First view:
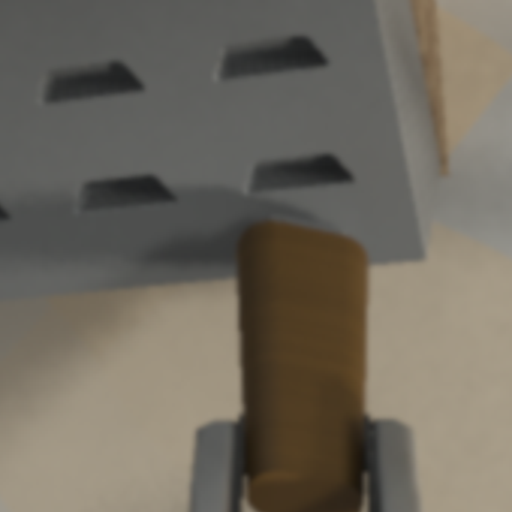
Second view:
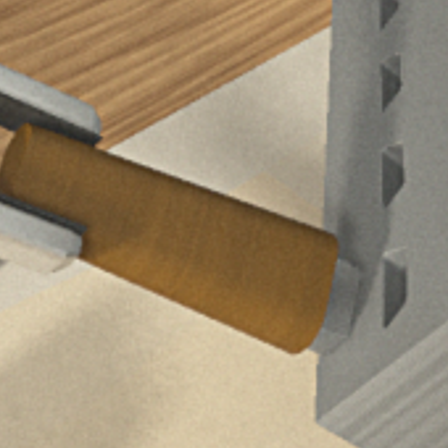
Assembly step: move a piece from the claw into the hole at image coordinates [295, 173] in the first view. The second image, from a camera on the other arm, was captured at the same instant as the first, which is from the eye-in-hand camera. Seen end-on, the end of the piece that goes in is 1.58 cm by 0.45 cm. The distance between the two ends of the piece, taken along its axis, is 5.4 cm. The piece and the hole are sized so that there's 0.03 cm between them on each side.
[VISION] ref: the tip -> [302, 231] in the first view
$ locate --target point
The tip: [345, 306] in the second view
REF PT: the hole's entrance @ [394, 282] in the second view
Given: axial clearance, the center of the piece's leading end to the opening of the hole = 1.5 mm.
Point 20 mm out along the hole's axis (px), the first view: [271, 244]
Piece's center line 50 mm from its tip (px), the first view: [304, 474]
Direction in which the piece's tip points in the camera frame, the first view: [0.01, -0.53, 0.85]
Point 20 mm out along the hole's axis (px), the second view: [291, 213]
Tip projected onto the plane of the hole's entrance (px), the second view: [353, 311]
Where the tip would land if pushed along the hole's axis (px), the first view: [303, 226]

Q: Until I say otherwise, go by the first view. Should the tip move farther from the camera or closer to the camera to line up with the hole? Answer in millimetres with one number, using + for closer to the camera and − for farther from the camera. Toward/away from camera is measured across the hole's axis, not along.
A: 8.2

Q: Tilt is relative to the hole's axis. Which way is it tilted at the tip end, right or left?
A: left

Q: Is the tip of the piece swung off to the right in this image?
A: No.

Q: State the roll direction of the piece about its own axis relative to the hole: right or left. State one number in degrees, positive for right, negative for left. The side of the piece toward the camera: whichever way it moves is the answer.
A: 27

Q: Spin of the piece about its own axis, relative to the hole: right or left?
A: Right

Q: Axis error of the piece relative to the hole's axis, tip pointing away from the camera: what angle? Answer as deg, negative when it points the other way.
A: -1

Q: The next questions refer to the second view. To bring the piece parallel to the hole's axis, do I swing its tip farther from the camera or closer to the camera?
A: Closer

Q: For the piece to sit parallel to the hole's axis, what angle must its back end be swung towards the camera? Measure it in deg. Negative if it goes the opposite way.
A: -4

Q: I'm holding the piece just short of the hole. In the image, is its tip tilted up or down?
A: Up

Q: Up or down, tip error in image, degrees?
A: Up 9°
